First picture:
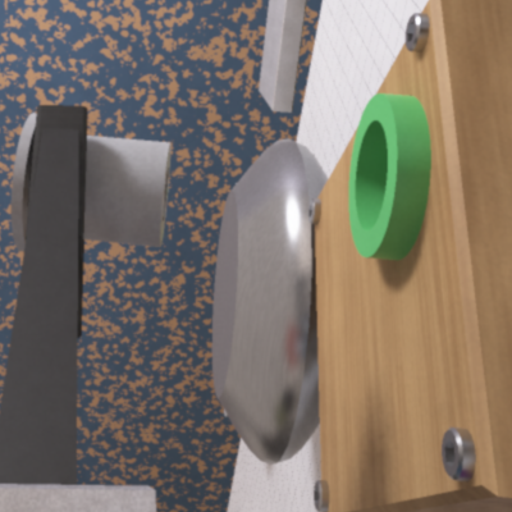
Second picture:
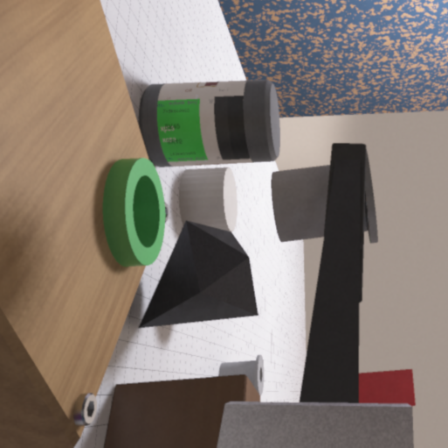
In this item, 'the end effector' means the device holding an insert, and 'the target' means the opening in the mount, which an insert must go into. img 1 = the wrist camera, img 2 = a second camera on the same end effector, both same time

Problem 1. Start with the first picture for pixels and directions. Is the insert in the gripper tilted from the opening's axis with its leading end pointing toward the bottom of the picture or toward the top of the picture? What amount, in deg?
down, 0.5°
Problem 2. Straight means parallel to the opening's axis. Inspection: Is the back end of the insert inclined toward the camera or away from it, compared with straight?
The back end is inclined 4.0° away from the camera.
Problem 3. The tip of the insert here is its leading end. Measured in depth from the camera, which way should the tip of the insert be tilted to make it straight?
Away from the camera
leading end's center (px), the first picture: (165, 194)
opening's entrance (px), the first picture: (370, 175)
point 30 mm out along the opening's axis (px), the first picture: (204, 162)
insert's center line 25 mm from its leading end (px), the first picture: (32, 182)
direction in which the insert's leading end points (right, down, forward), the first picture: [0.99, 0.09, -0.11]
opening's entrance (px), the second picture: (147, 211)
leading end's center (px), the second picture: (277, 206)
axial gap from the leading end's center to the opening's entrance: 37 mm
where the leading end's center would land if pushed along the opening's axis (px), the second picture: (138, 214)
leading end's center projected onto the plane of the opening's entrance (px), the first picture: (366, 211)
